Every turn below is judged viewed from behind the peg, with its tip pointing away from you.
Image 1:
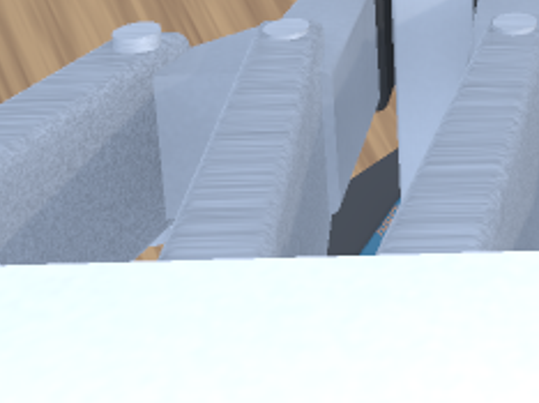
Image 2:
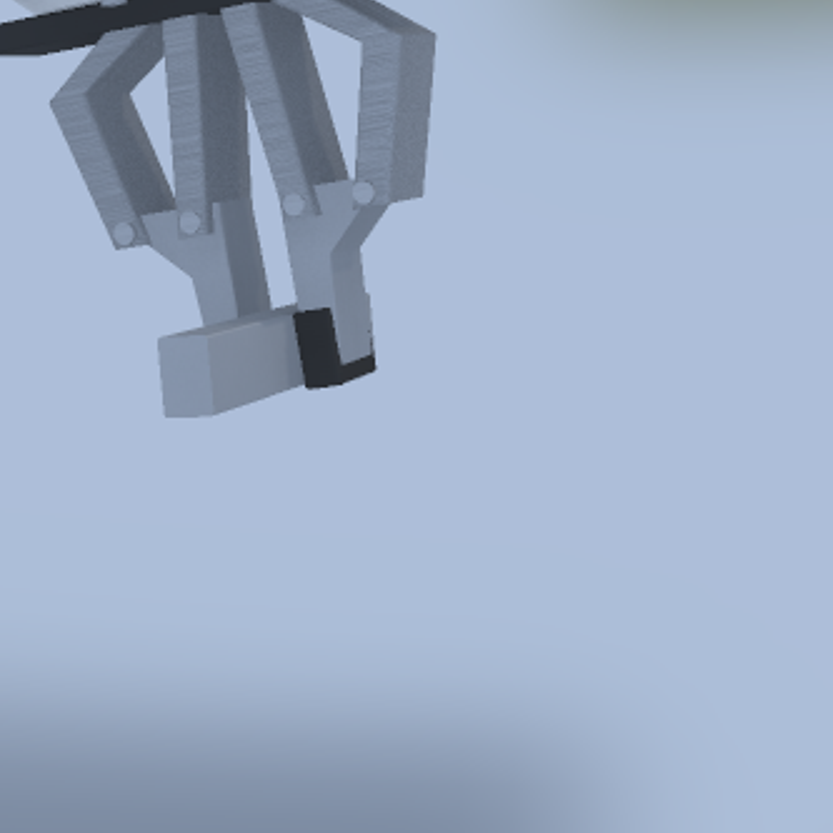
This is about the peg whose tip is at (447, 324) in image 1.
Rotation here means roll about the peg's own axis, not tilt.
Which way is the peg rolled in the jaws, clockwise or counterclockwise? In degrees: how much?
Counterclockwise, 5.2°
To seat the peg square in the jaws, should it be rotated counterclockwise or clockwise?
Clockwise
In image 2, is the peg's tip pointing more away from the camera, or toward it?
Toward
